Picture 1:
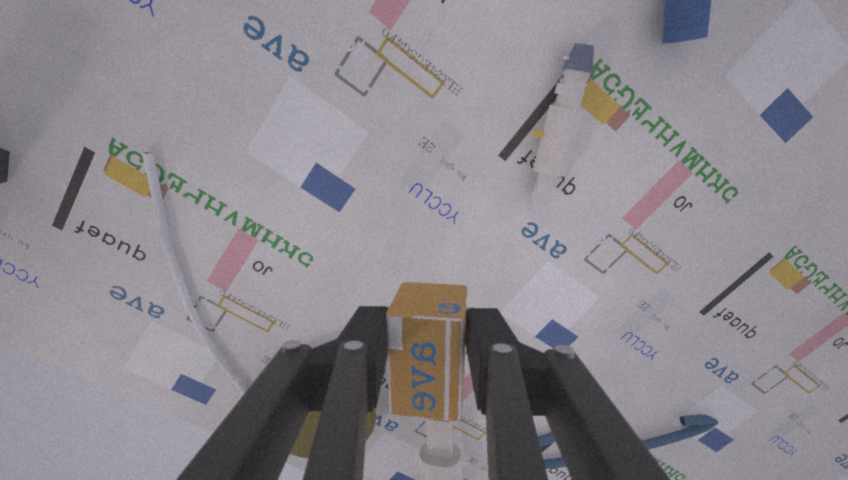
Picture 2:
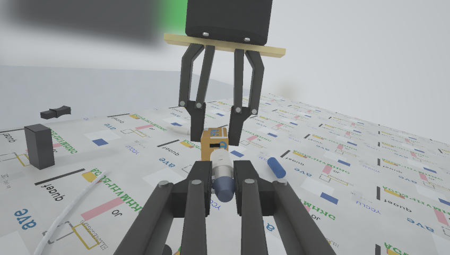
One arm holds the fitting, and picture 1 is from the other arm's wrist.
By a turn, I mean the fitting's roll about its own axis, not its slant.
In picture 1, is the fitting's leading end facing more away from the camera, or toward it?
toward
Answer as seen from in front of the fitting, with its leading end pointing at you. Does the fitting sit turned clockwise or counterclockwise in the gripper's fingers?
clockwise
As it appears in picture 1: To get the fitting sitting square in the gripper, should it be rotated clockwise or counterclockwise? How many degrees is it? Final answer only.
counterclockwise, 6°
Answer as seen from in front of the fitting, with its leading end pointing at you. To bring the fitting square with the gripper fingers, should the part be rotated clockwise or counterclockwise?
counterclockwise
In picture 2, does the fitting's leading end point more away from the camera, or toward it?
away
